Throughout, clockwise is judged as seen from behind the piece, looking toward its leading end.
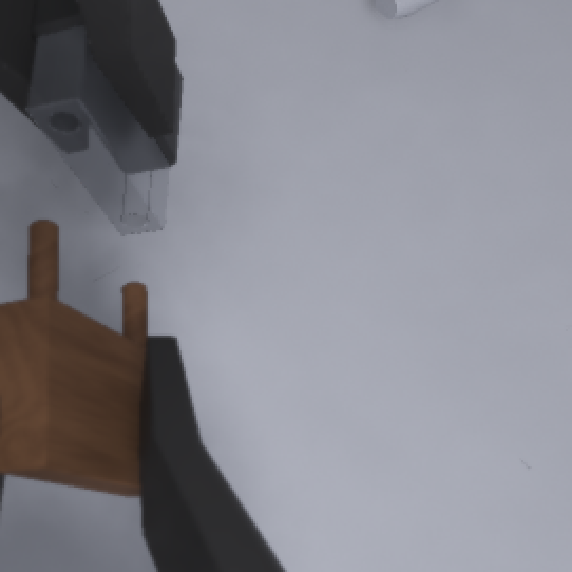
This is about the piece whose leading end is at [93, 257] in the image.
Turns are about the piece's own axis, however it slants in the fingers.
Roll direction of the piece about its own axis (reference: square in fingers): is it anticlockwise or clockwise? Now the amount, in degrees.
30.5 deg anticlockwise

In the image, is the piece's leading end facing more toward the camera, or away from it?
away

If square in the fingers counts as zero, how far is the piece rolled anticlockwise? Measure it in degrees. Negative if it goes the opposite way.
30.5
